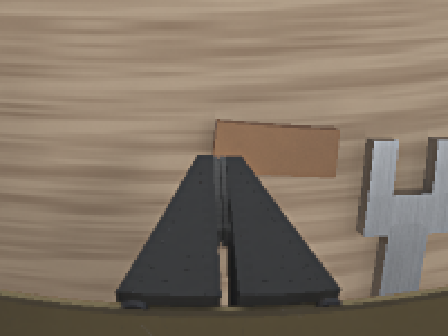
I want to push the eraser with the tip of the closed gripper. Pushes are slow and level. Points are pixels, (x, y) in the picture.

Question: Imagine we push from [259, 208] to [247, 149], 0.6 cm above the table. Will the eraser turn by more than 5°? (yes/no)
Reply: yes
